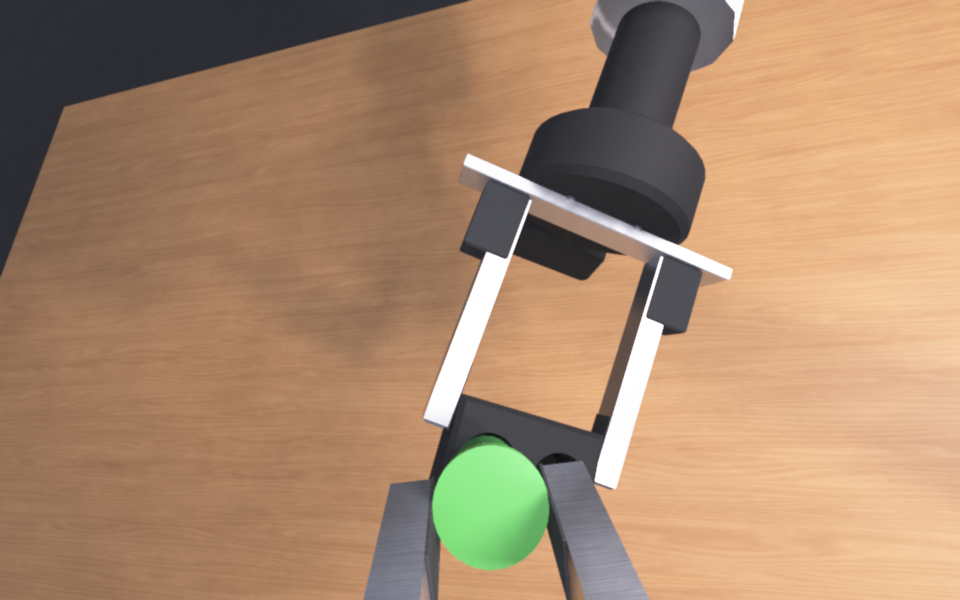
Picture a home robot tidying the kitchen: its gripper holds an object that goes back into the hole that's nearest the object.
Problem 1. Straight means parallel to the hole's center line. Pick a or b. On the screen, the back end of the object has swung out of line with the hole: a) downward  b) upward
a
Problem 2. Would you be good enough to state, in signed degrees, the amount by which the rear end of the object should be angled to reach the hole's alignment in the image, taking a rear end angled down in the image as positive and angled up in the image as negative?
-2°
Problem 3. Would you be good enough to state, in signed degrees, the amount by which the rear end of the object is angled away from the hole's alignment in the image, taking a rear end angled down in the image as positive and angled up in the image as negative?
+2°
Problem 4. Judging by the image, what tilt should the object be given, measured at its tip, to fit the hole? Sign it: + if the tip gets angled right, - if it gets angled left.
-11°
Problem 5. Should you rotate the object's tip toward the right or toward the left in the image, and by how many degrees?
Toward the left, 11°
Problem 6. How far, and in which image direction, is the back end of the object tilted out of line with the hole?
11° to the left
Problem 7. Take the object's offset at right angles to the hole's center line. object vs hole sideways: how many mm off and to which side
3.6 mm, left
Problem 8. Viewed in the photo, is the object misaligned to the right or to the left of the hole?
Left
